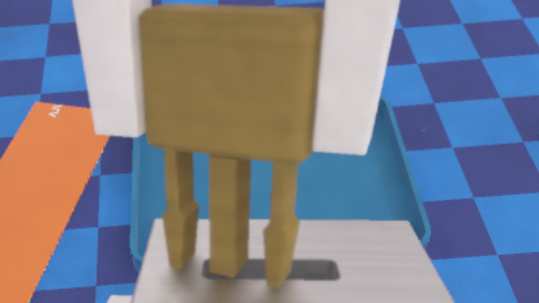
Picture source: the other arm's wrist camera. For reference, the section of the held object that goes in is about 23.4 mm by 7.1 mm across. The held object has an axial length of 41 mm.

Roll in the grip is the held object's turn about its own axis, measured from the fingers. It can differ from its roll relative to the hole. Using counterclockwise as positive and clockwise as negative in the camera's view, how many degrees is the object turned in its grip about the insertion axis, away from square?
-6°
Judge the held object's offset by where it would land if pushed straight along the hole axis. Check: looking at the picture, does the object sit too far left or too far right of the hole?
Too far left
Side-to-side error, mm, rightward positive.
-7.4 mm
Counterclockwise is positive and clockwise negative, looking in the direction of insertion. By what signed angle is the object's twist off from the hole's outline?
-21°
